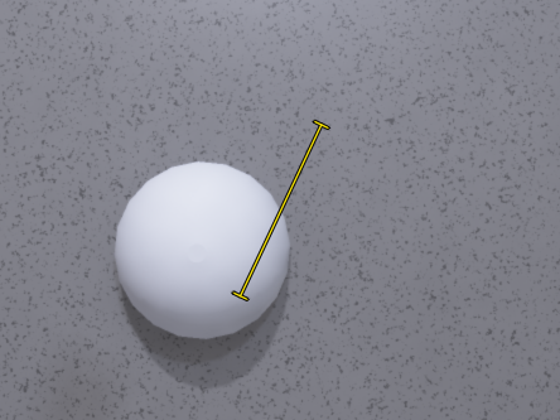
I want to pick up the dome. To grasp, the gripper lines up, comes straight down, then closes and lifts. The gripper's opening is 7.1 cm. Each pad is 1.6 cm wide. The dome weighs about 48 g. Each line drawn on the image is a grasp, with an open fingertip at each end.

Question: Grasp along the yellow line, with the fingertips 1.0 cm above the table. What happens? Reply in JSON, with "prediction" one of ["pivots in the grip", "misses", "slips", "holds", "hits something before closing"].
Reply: {"prediction": "hits something before closing"}
